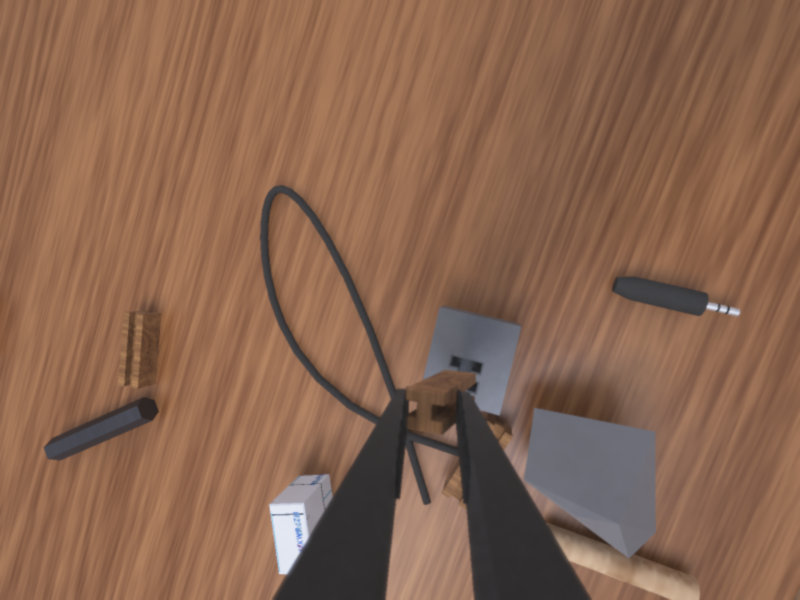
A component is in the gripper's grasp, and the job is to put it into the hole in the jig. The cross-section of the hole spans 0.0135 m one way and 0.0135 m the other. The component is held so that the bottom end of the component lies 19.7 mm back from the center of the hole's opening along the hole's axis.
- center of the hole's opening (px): (463, 374)
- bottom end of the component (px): (459, 387)
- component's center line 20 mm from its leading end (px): (444, 397)
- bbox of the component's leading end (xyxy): [443, 369, 476, 405]
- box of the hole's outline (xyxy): [446, 356, 481, 392]
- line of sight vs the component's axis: 19°
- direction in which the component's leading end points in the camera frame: [0.40, 0.01, 0.92]
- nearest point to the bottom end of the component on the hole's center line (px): (460, 384)
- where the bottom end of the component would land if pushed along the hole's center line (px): (463, 377)

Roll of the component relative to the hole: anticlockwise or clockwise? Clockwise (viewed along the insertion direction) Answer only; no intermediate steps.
anticlockwise

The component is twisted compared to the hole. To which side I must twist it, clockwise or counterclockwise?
Clockwise

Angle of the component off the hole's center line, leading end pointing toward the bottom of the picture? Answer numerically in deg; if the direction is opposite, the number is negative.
2

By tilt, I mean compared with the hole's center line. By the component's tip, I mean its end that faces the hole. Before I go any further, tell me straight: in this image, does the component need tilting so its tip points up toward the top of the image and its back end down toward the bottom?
Yes

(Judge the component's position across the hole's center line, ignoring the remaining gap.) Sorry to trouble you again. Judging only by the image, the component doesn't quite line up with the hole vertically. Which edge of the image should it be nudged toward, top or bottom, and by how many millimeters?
Top, 1.3 mm

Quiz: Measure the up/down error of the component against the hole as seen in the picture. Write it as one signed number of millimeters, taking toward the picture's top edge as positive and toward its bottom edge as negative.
-1.3 mm

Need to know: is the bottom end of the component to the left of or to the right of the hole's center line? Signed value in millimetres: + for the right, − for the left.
-0.2

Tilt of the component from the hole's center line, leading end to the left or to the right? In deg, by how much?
11° right
